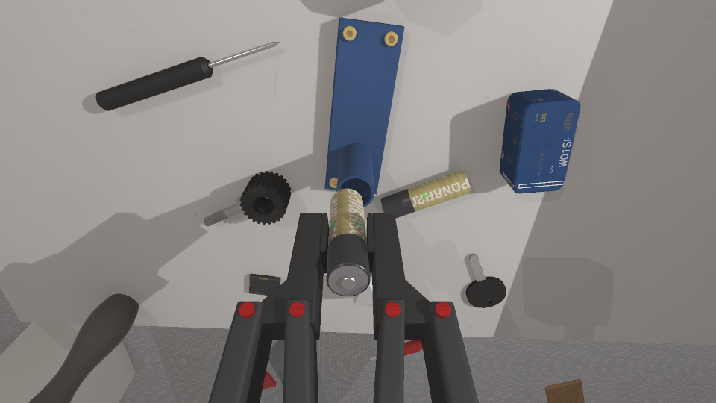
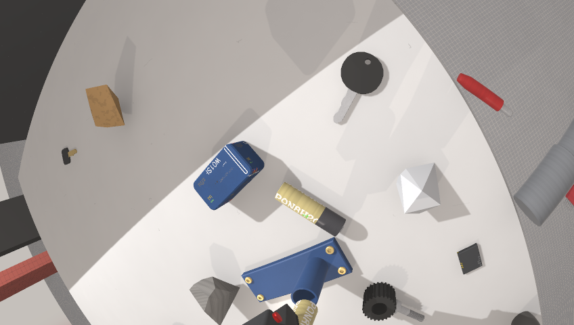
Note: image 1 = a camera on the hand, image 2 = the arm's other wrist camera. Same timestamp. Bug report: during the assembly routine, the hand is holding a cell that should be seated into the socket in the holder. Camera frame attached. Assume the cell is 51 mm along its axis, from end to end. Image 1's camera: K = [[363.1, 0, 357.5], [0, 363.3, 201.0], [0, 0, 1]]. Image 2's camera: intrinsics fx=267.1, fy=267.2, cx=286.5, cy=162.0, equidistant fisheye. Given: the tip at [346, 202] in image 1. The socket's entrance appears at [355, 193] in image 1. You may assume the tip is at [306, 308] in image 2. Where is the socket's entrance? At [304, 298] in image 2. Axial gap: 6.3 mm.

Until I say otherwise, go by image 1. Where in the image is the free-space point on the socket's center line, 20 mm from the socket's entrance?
[355, 217]
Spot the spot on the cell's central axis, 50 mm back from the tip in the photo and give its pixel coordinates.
[348, 281]
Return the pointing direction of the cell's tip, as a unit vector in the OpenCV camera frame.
[-0.04, -0.51, 0.86]
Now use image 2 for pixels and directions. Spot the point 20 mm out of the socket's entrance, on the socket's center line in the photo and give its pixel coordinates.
[295, 319]
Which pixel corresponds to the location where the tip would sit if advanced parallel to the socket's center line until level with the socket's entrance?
[309, 302]
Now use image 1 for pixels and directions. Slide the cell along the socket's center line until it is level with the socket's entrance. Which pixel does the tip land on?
[347, 195]
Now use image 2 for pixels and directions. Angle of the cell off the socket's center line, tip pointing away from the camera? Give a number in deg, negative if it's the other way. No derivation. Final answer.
1.2
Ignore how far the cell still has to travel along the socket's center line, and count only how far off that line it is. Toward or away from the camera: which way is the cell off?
Away from the camera
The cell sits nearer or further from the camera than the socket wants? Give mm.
Further, 1.4 mm.
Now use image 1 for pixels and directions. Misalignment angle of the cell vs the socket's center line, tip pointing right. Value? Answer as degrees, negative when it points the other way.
-2.1
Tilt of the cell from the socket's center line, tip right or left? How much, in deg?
left, 2.1°
